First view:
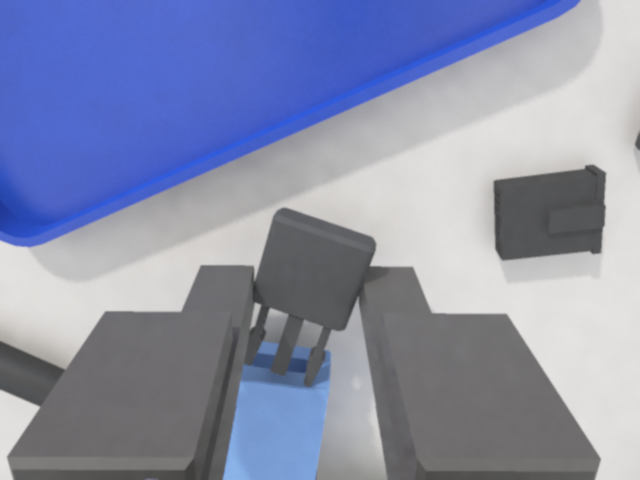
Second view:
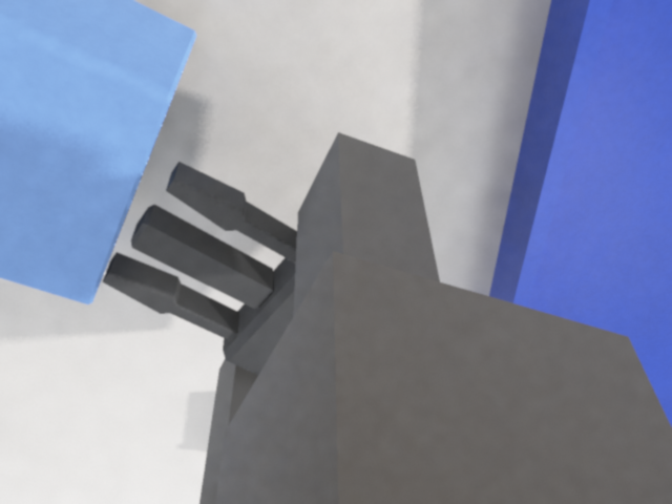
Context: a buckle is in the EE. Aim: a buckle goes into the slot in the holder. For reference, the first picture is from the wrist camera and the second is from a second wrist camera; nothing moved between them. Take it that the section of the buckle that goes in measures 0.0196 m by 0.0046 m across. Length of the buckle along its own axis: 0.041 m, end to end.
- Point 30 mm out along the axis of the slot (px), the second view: (355, 258)

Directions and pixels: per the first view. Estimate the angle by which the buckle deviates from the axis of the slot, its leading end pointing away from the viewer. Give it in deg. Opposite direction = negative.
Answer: 1

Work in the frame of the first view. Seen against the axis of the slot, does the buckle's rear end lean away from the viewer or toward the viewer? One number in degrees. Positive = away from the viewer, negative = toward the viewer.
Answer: -1
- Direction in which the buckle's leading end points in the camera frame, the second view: [-0.78, -0.46, -0.42]
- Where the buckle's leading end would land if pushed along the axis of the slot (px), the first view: (278, 375)
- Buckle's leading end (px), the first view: (278, 369)
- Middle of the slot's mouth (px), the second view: (142, 174)

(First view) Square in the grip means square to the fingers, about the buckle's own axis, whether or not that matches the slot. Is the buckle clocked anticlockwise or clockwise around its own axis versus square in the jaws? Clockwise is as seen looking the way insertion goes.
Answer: Clockwise

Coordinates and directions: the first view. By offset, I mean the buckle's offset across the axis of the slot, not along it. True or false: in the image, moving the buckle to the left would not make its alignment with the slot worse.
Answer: True
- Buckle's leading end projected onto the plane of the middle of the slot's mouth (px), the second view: (125, 218)
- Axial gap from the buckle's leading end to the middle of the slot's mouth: 1.7 mm
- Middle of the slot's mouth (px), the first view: (269, 361)
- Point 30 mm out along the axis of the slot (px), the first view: (279, 259)

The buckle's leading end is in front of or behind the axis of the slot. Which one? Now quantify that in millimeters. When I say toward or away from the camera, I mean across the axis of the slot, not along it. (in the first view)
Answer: In front, 5.3 mm

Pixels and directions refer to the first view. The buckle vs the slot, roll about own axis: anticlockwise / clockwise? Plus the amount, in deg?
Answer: Clockwise, 6°

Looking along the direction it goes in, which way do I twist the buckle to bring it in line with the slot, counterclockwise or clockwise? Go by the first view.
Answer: Twist it 6° counterclockwise.

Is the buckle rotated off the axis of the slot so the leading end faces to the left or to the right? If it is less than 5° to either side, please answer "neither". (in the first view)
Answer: Left

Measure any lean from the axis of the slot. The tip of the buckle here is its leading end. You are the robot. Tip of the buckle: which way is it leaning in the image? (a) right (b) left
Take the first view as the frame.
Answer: b
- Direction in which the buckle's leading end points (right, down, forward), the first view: [-0.28, 0.87, 0.41]
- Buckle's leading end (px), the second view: (139, 223)

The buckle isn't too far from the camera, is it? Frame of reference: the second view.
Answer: No, it isn't.

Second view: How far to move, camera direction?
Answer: 2.1 mm away from the camera.

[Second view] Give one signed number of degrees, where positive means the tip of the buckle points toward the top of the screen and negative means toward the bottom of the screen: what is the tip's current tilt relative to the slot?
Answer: 8

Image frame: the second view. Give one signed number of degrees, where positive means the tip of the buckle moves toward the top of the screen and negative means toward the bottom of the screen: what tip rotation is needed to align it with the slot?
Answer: -8
